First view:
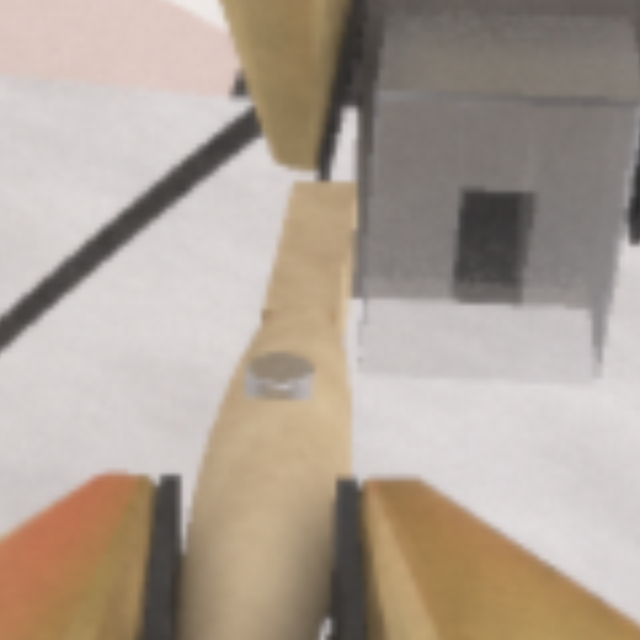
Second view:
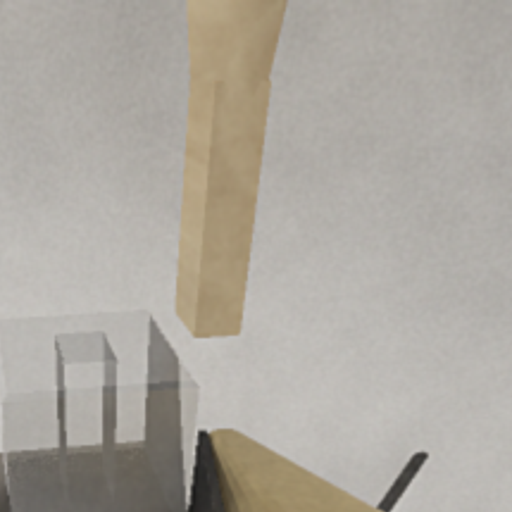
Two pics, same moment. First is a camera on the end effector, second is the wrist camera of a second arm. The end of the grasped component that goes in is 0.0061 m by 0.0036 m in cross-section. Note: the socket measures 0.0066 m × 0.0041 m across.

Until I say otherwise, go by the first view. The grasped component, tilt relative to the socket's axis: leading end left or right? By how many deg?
0°

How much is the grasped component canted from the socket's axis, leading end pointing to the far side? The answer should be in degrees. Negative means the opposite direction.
0

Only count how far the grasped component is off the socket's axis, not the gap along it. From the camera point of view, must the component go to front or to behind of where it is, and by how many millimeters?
To behind, 1.1 mm

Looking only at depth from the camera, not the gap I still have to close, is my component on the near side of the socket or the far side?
It's on the near side.

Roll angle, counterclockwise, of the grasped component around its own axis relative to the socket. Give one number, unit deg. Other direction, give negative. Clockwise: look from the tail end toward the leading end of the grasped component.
0

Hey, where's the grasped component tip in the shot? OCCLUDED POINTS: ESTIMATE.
[323, 233]

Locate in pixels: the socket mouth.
[492, 249]

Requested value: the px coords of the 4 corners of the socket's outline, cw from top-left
[461, 189], [536, 192], [521, 306], [449, 302]

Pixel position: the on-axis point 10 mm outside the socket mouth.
[492, 328]

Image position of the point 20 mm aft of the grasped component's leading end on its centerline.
[290, 408]

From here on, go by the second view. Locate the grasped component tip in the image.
[206, 324]

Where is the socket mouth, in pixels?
[84, 346]

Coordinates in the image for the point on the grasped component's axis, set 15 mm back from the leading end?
[227, 98]

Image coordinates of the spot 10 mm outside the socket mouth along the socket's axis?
[83, 211]

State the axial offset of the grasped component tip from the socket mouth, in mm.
1.5

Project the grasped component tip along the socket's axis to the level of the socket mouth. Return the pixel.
[204, 343]

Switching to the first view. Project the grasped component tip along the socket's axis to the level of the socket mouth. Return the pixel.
[326, 222]
